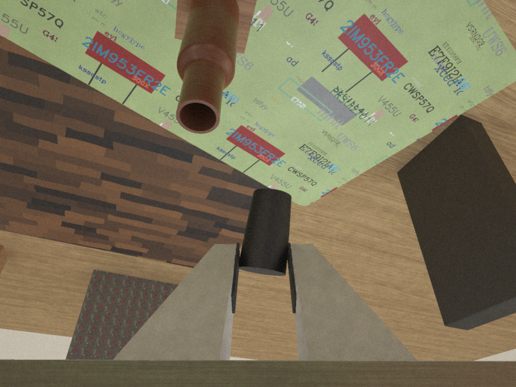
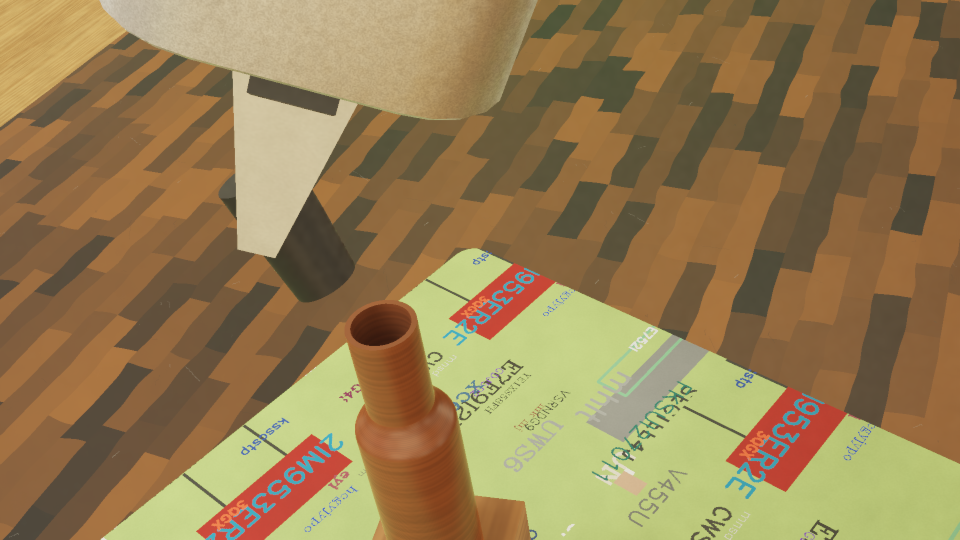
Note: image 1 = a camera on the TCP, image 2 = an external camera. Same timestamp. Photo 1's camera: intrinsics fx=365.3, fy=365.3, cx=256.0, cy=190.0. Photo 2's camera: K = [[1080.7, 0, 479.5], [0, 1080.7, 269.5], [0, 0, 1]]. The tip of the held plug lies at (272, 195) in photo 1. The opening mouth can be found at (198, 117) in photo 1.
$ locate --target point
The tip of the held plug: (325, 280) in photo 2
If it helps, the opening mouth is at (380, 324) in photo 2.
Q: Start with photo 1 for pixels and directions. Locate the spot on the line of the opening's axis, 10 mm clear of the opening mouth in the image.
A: (195, 133)
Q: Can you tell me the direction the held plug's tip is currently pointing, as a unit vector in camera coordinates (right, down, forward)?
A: [0.15, -0.93, 0.33]
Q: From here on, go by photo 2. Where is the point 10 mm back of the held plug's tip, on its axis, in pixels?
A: (301, 243)
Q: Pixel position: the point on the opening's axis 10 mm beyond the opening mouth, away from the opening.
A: (373, 295)
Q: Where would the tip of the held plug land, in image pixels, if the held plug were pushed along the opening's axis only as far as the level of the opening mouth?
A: (365, 416)
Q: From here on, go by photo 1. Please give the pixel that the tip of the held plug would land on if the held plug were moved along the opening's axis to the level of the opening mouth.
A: (270, 119)
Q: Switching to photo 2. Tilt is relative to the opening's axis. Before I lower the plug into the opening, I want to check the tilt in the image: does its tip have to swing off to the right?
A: No
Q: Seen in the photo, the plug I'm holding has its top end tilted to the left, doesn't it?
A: Yes
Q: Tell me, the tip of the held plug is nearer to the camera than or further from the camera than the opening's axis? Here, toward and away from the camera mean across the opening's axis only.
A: Nearer
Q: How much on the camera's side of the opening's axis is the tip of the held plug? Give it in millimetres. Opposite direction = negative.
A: 30.3
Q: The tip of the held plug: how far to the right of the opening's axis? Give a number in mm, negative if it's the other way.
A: -9.5
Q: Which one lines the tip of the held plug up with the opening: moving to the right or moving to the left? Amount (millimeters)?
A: Right, 9.5 mm
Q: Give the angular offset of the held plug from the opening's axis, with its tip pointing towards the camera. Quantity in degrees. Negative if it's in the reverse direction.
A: 13.4
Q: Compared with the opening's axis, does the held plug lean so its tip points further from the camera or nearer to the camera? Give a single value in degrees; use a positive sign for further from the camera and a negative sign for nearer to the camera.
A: -13.4
